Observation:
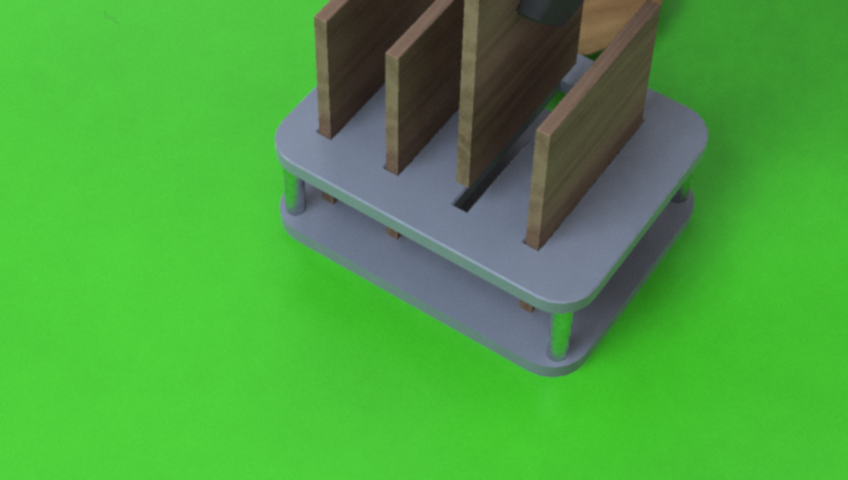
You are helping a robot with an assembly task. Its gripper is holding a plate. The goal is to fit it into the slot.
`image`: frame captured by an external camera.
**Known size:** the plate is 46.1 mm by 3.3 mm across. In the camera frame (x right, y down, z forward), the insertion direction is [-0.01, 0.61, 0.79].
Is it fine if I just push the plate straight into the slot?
Yes. It's lined up and straight, so guide it straight in.
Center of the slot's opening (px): (515, 143)
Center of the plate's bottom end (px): (517, 121)
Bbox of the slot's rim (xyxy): [453, 78, 574, 211]
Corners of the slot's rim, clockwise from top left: (561, 78), (574, 85), (467, 211), (453, 203)
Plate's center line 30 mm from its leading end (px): (525, 29)
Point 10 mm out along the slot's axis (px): (517, 114)
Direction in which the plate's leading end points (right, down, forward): [-0.02, 0.61, 0.79]
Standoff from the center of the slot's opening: 0.0074 m
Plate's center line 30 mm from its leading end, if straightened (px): (525, 29)
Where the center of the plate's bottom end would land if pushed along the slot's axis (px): (515, 142)
